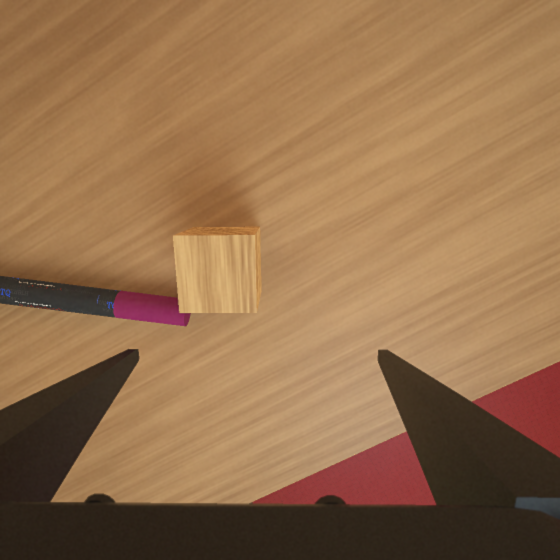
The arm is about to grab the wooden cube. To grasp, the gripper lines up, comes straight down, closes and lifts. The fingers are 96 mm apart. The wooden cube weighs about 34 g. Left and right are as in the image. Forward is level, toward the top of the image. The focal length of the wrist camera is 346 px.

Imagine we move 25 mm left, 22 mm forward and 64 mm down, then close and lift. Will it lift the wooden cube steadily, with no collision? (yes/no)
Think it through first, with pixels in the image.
Open fingertips: (136, 265) and (306, 266)
Their height above the table: 9 mm
Way in: clear.
The fingers overlap it by 30 mm from their tips.
Width at the pads: 38 mm
Once gripped, the pads press on it head-on.
Weight: about 34 g
Center of mass: (222, 266), 2 mm horizontally from the middle of where it's gripped
The pads can hold that.
Answer: yes
